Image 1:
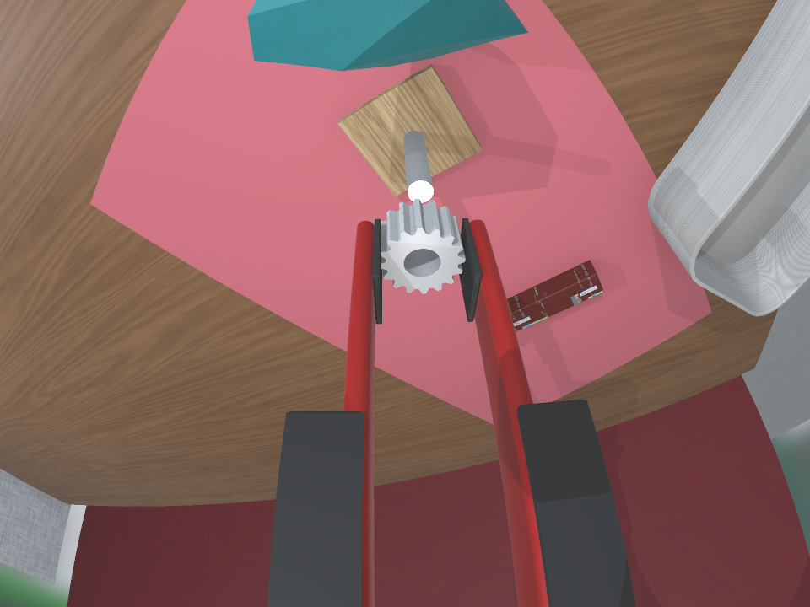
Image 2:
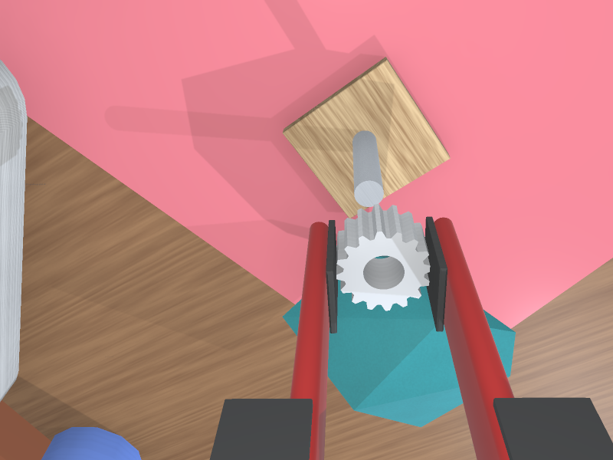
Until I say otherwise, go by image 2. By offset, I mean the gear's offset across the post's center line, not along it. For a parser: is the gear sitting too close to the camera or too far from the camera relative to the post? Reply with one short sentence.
It is too far from the camera.
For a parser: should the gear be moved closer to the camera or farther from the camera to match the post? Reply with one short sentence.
It should be moved closer to the camera.
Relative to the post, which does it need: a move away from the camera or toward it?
toward
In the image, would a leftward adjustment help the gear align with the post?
Yes
